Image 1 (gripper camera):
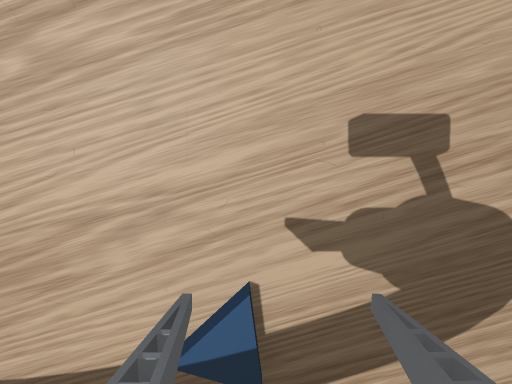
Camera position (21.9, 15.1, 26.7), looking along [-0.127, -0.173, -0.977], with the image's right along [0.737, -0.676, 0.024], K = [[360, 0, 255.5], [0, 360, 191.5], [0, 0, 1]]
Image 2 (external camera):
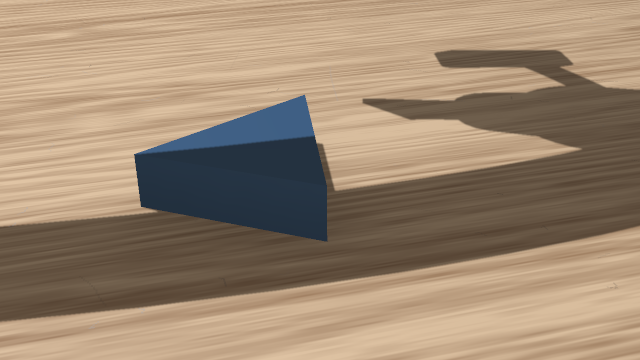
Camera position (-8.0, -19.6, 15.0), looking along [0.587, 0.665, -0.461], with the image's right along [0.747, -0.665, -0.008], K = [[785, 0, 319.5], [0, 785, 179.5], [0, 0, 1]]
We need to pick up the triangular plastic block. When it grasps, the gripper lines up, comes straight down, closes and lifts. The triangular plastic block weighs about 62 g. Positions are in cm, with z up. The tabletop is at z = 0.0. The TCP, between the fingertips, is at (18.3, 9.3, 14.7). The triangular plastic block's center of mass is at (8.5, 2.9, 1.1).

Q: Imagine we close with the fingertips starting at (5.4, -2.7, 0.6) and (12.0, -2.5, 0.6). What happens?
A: The fingers miss it, and close on air.
